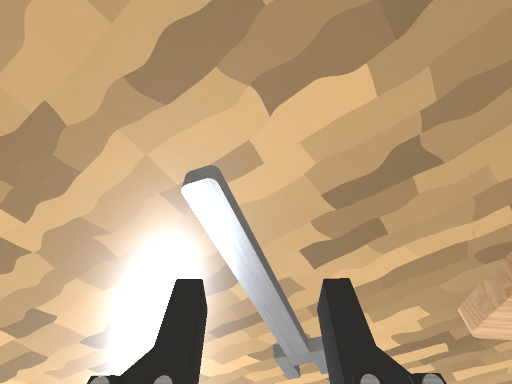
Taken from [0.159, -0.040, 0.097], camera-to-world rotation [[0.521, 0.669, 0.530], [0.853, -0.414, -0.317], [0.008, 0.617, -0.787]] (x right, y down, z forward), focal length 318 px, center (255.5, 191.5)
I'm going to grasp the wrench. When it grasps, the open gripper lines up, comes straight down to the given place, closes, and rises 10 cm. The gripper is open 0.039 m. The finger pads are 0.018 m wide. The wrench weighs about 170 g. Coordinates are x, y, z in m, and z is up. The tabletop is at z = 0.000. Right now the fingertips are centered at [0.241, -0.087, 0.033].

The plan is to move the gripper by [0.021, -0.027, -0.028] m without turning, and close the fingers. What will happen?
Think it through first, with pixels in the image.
Open fingertips: [193, 284] and [276, 283]
Their height above the table: 0.006 m
Way in: a finger hits the wrench at [281, 298].
Answer: A finger hits the wrench on the way in.

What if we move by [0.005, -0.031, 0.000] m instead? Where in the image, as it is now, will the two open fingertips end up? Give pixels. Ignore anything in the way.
[146, 327] and [249, 326]

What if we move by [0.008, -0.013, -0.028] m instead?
[199, 257] and [289, 257]

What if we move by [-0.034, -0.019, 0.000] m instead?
[86, 258] and [215, 258]

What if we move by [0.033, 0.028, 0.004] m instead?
[323, 326] and [431, 325]
